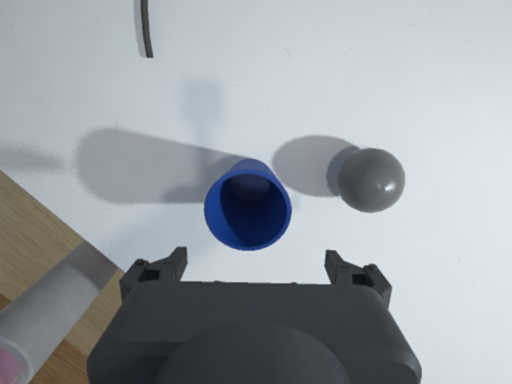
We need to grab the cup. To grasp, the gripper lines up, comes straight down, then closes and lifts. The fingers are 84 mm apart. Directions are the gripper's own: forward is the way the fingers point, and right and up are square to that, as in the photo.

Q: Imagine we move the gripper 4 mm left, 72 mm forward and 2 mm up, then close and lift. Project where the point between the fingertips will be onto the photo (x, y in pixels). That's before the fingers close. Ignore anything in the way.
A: [252, 209]

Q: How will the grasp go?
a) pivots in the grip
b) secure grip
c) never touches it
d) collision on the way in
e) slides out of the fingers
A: b

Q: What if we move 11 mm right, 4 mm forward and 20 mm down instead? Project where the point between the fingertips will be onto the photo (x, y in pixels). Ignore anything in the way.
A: [271, 280]

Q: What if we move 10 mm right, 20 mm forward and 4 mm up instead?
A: [272, 236]
